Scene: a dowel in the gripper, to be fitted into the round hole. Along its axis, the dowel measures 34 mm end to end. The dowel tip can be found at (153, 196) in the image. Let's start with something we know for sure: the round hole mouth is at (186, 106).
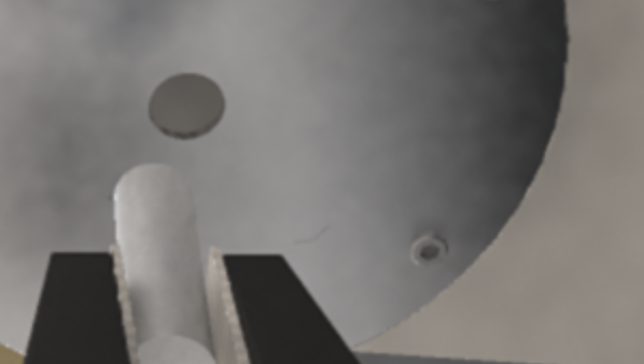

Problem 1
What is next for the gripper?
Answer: Tilt the dowel's rear end 2° right, pivoting on its tip. Move the dowel 6 mm right and 2 mm away from the camera. Then push it straight in.
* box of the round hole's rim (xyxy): [148, 73, 225, 139]
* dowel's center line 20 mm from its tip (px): (162, 292)
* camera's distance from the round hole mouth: 22.1 cm
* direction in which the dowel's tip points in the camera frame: [0.09, -0.49, 0.87]
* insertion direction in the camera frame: [0.05, -0.49, 0.87]
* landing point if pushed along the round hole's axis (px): (137, 99)
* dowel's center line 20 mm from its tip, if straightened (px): (169, 293)
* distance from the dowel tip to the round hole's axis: 7 mm
